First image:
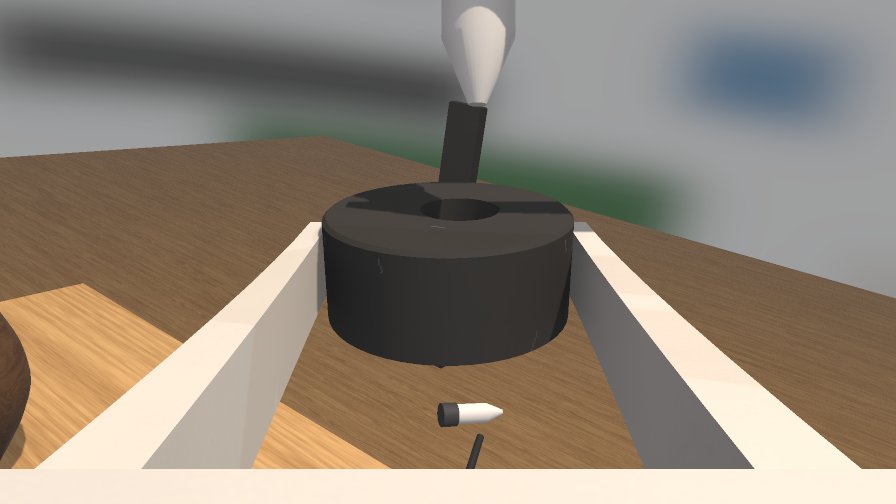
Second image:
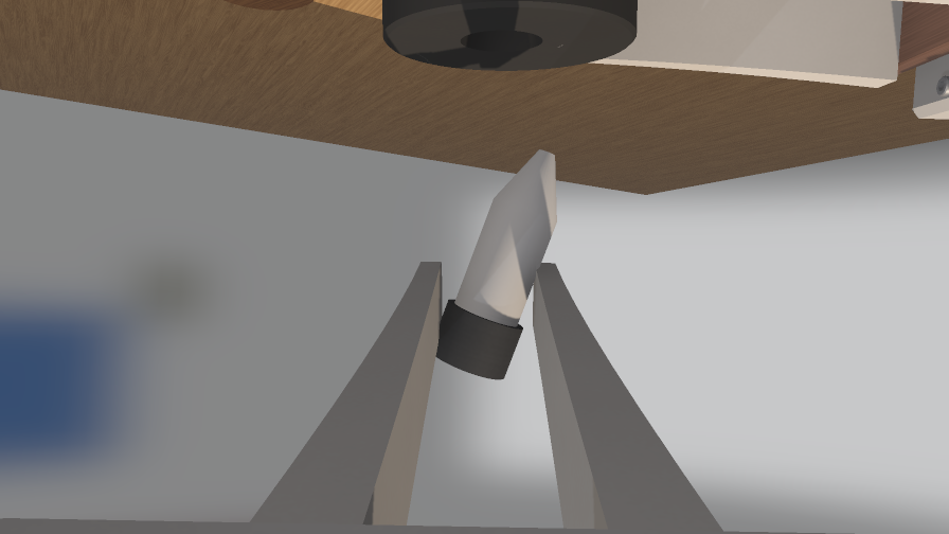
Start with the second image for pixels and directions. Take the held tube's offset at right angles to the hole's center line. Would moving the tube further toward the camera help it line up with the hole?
No
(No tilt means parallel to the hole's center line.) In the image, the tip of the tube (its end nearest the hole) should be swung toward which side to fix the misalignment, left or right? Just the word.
left
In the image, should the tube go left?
Yes
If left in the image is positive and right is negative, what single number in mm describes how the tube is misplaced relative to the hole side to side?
-11 mm
